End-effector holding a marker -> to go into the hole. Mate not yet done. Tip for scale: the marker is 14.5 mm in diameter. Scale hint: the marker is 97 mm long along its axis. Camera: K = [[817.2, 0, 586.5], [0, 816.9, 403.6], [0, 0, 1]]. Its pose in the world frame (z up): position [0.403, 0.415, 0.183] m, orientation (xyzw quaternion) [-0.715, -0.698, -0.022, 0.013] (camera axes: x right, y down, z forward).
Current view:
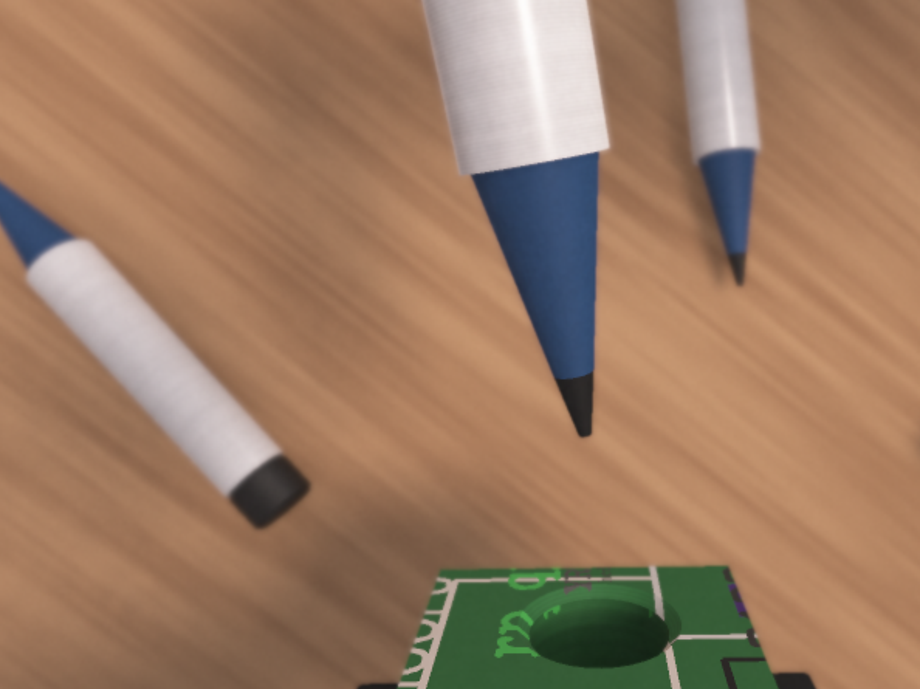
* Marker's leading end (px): [585, 435]
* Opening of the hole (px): [599, 622]
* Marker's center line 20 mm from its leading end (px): [550, 246]
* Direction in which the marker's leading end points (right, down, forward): [0.17, 0.94, 0.31]
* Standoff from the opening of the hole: 21.9 mm
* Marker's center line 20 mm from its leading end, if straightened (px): [583, 242]
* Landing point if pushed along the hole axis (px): [587, 622]
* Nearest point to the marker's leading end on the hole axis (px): [597, 435]

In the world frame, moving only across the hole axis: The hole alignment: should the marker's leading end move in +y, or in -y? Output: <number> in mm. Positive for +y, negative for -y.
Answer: 1.3

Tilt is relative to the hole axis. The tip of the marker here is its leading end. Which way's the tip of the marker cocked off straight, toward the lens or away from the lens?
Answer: Away

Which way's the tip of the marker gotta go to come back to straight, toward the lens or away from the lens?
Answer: Toward

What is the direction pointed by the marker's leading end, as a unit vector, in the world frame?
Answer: [0.94, 0.16, -0.29]

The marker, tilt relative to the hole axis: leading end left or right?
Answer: Right

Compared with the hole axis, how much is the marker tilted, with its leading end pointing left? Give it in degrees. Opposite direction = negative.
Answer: -9

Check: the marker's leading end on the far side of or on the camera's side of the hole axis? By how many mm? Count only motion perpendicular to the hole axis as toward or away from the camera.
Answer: 0.0 mm

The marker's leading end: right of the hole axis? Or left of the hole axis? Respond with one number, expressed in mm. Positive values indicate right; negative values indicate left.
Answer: -1.3

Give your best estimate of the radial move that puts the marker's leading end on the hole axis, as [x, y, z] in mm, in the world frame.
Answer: [0.0, 1.3, 0.1]
